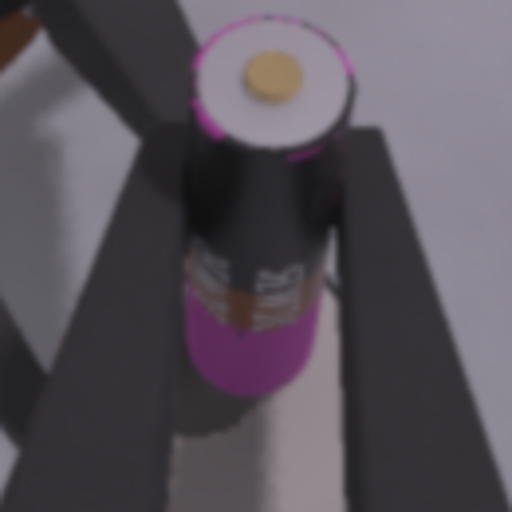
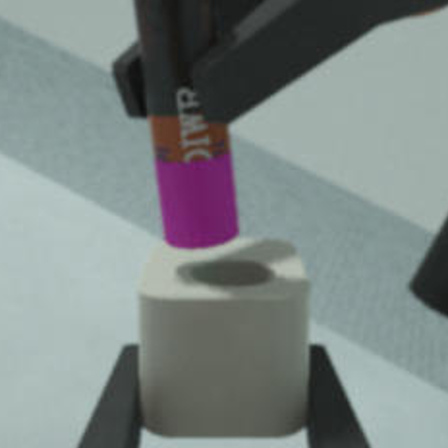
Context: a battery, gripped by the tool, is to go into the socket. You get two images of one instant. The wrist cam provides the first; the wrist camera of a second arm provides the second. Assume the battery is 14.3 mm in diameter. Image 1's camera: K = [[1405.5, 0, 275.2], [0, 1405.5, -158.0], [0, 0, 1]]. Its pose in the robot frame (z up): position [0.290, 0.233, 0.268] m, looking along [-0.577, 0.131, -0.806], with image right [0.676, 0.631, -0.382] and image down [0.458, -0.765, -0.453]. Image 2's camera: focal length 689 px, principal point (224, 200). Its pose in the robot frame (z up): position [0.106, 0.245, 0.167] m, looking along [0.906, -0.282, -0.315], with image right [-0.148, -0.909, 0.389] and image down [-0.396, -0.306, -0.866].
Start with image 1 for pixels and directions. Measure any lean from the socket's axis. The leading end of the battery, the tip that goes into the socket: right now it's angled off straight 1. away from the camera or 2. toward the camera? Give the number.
2
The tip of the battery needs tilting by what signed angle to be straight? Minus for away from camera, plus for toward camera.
-7°
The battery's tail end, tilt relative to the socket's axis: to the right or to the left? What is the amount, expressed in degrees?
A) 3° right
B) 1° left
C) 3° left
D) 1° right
A
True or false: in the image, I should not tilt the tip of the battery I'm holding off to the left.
True
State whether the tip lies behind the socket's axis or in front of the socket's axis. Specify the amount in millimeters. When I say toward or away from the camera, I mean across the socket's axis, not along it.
1.0 mm behind
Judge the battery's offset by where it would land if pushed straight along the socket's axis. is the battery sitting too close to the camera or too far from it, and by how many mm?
too far from the camera, 1.0 mm
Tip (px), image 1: (251, 333)
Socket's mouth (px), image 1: (196, 363)
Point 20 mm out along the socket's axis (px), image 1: (190, 306)
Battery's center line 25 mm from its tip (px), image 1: (260, 224)
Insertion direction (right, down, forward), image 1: [-0.01, 0.59, 0.81]
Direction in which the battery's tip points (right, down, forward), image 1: [-0.05, 0.69, 0.73]
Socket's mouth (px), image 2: (233, 272)
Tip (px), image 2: (202, 237)
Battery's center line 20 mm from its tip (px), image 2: (190, 133)
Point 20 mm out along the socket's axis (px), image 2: (234, 167)
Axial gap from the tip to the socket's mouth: 6.2 mm
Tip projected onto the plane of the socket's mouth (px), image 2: (202, 268)
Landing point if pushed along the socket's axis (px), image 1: (251, 350)
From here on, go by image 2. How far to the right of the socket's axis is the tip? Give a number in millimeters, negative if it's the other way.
-5.9
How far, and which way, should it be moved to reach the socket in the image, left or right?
5.9 mm right
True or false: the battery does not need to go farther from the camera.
True
